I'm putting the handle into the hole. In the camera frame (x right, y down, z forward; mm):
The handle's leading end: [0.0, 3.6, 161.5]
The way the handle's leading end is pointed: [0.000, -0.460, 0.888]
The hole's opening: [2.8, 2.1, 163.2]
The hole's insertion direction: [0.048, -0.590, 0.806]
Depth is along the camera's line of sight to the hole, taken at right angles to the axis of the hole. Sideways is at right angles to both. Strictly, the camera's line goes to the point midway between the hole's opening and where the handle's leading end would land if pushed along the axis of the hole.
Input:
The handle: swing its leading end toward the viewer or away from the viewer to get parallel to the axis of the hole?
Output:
toward
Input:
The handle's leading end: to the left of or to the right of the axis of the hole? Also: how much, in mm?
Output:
left, 2.6 mm
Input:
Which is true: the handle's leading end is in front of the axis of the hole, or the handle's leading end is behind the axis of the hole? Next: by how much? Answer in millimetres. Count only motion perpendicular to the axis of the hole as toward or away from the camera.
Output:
behind, 0.3 mm
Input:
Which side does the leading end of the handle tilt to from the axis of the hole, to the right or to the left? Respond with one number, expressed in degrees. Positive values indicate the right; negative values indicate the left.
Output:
-2
